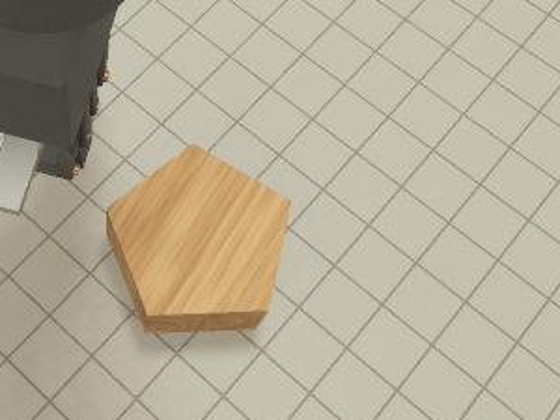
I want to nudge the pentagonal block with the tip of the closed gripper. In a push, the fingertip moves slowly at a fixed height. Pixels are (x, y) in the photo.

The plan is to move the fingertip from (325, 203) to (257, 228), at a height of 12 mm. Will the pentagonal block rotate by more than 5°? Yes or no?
No
